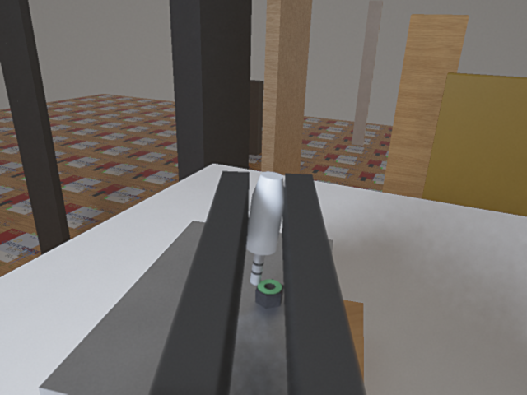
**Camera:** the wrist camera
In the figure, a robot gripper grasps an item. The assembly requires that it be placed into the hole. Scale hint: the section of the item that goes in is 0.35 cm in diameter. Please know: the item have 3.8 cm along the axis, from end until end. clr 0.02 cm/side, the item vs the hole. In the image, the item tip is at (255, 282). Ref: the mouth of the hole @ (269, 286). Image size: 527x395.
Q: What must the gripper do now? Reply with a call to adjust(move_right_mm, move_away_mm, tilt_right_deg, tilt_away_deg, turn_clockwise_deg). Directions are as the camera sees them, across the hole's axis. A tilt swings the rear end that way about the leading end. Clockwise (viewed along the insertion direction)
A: adjust(4.9, 0.0, -6, 0, 0)

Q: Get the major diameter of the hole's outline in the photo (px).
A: 12 px

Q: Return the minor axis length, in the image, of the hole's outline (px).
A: 7 px

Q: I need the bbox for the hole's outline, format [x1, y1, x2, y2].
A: [263, 283, 275, 290]

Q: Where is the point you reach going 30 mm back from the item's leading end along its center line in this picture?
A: (267, 201)

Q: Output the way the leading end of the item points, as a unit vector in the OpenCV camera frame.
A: [-0.14, 0.91, 0.39]

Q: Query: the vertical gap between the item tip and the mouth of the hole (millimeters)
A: 1 mm

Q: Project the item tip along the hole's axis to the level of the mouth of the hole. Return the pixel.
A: (255, 285)

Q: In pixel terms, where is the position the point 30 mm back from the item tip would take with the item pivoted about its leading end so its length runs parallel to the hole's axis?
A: (257, 200)
